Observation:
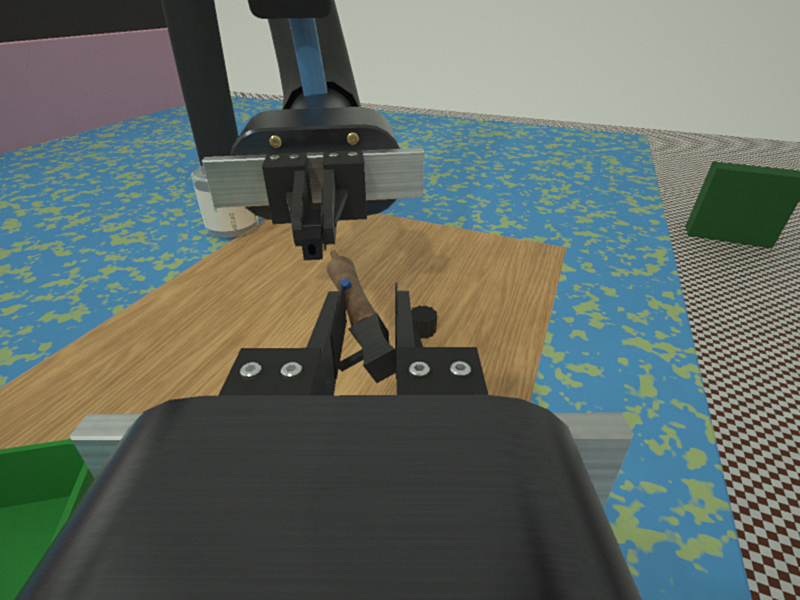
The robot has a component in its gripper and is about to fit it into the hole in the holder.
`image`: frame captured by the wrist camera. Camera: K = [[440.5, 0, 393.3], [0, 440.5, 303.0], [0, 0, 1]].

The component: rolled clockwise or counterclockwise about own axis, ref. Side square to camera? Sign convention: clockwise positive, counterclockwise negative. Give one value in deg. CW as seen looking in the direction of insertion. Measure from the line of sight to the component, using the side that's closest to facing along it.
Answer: -6
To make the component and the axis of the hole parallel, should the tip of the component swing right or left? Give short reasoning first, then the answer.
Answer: Tip at (334, 254)
50 mm back along its center line: (383, 363)
If it were straight, that would be at (333, 354)
The difference has a component of 52.0 px right
At about 3.99 px/mm, that's 52.0 / 3.99 = 13.0 mm
Its back end leans asin(13.0 / 50) = 15° that way, so its tip points left
So: Right
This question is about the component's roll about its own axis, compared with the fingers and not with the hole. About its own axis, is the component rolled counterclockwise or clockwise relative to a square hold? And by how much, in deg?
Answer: Counterclockwise, 20 degrees
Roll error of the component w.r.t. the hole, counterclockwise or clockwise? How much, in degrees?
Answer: Counterclockwise, 22 degrees
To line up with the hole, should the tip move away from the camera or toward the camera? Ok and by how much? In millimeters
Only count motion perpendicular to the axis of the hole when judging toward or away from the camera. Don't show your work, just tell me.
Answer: Toward, 0.8 mm
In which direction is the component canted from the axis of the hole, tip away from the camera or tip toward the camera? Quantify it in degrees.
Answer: Toward, 5 degrees
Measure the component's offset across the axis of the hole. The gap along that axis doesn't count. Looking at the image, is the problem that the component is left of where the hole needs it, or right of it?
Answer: It's right of it.
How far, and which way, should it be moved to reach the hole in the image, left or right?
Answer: 7.3 mm left
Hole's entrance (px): (311, 249)
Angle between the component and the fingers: 23 degrees
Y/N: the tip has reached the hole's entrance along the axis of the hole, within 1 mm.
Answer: Yes
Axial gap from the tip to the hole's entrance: 0.6 mm
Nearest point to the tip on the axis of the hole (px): (311, 250)
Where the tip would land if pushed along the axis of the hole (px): (334, 253)
